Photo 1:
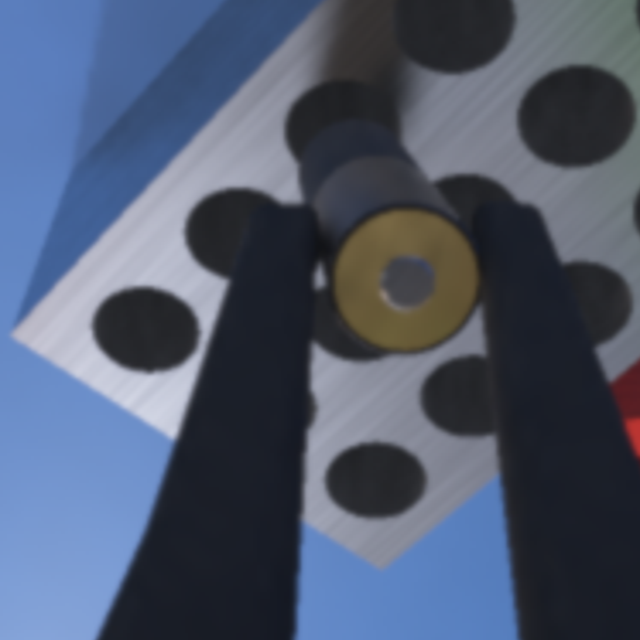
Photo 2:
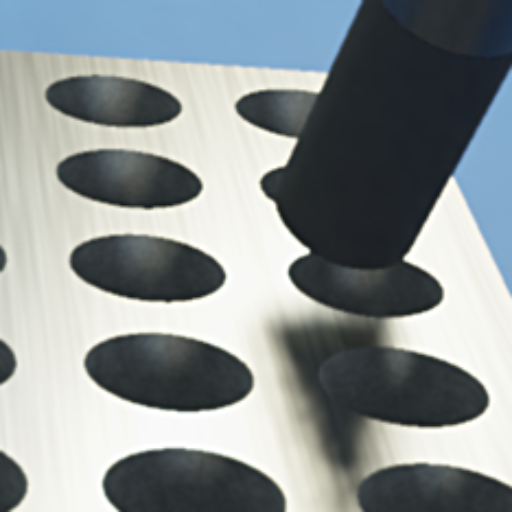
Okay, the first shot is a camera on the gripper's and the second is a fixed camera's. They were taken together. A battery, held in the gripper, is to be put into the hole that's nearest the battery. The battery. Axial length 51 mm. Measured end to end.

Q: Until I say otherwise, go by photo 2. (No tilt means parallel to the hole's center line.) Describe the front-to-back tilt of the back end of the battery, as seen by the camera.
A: Leaning toward the camera
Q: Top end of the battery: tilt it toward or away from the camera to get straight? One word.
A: away
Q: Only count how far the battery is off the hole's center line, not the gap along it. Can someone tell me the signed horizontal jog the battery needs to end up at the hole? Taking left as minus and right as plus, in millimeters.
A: +3.2 mm
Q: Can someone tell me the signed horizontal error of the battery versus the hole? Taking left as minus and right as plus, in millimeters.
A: -3.2 mm
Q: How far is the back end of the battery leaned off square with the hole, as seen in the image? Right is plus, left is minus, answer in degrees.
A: 13°
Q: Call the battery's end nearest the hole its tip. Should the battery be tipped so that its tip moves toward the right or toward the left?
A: Its tip should move toward the right.
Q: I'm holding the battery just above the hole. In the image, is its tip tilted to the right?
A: No
